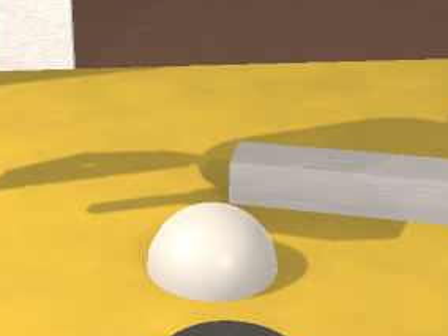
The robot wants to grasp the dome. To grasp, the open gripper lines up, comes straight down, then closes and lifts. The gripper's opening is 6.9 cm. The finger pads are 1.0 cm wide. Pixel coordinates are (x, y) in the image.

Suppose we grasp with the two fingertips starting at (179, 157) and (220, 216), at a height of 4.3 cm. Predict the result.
The fingers miss it, and close on air.
